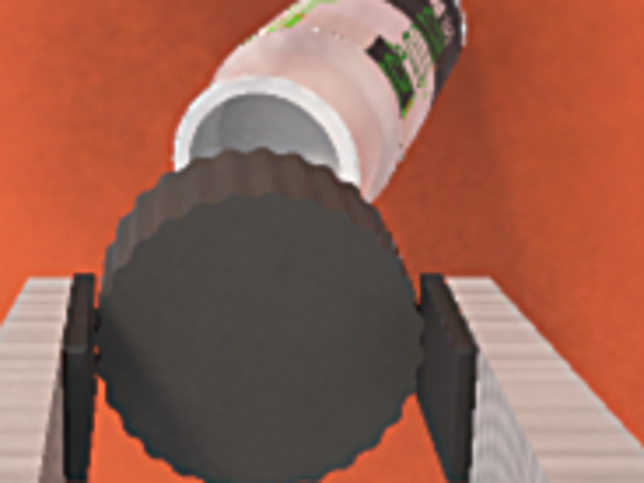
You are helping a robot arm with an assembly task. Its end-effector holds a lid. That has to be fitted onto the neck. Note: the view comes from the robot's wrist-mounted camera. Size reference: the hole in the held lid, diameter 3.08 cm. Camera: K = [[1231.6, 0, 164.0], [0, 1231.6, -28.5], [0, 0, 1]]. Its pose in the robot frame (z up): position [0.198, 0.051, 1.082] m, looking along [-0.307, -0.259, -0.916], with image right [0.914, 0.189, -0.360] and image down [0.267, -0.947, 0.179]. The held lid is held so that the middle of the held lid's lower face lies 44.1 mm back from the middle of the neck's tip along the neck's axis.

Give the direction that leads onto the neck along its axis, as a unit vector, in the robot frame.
[0.00, 0.00, -1.00]

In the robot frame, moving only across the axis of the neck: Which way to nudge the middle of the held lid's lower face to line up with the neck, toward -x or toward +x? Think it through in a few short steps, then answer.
Move to the right ≈ -11.6 mm, along [0.98, 0.20, 0.00]
Move toward the bottom of the picture ≈ 2.2 mm, along [0.20, -0.98, 0.00]
x: -11.6 × 0.98 + 2.2 × 0.2 = -10.9 mm
So: -x

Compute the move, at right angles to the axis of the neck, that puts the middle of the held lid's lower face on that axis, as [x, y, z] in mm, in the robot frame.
[-10.9, -4.5, 0.0]

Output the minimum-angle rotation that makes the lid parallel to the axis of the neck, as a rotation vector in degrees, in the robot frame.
[3, -21, 0]

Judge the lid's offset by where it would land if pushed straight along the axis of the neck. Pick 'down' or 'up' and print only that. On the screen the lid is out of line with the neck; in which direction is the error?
up

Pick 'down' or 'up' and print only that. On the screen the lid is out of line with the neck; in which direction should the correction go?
down

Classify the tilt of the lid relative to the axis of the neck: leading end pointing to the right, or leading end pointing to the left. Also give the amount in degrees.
Left, 21°

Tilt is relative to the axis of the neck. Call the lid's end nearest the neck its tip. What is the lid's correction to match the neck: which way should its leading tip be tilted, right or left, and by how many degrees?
Right, 21 degrees
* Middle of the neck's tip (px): [263, 169]
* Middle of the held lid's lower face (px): [250, 289]
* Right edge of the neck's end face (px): [355, 181]
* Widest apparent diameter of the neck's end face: 188 px
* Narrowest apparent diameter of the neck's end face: 167 px
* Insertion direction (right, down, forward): [0.36, -0.18, 0.92]
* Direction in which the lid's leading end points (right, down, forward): [0.00, -0.22, 0.98]
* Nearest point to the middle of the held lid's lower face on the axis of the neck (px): [156, 291]
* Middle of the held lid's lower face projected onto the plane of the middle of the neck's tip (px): [339, 165]
